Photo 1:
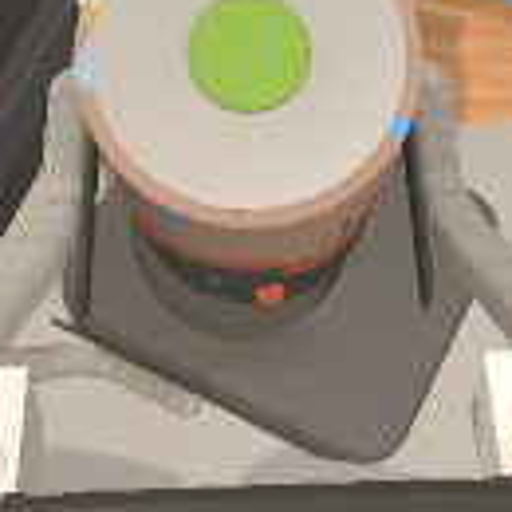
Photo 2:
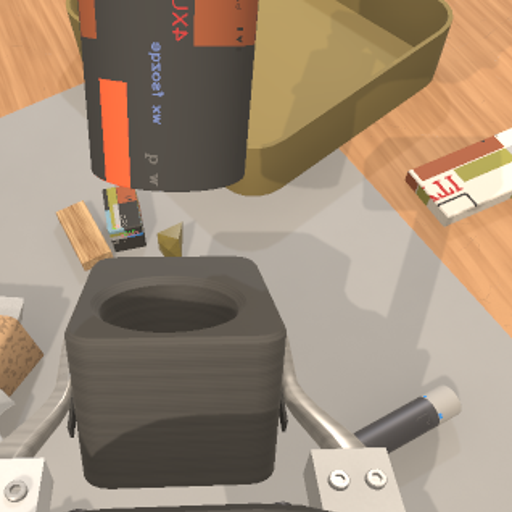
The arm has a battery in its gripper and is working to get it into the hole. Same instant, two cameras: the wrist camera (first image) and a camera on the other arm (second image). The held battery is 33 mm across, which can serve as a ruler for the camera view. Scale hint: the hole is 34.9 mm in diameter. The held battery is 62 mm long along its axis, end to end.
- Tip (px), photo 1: [252, 187]
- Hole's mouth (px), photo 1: [248, 224]
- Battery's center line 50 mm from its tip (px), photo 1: [250, 87]
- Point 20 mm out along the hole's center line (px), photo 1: [261, 203]
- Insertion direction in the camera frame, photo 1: [-0.15, 0.15, 0.98]
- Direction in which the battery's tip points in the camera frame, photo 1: [-0.04, 0.17, 0.98]
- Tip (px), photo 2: [168, 171]
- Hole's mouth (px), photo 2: [169, 300]
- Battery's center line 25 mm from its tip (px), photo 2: [168, 32]
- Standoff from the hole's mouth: 30.5 mm
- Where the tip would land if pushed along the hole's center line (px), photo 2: [172, 303]
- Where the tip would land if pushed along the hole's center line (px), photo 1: [234, 221]
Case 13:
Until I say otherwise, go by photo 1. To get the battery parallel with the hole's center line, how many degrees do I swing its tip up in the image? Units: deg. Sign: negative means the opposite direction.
1.2
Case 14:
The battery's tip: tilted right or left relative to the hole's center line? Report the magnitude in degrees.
Right, 6.1°
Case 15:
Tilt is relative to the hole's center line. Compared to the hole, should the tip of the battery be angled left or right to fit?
Left.
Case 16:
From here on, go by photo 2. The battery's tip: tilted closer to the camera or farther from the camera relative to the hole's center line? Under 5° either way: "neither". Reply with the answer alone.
Farther
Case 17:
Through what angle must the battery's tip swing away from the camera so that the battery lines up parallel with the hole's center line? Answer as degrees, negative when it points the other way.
-6.0
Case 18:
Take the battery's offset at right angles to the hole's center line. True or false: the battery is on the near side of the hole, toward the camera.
True
